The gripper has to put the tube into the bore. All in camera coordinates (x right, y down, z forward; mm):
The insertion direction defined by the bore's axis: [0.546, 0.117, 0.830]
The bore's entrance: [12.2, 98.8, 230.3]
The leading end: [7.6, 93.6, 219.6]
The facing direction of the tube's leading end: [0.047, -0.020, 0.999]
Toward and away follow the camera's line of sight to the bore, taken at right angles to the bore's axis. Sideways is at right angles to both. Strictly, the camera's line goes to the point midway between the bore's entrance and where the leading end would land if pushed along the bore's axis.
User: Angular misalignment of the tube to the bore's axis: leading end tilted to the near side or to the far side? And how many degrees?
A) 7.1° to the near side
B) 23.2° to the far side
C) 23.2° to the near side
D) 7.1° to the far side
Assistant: B
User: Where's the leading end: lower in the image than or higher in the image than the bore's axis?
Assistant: Higher
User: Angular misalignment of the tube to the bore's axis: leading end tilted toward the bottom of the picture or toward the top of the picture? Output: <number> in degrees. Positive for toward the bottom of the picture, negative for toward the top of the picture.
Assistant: -22.0
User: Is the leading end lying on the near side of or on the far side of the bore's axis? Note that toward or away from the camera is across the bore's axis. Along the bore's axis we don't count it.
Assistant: Near side
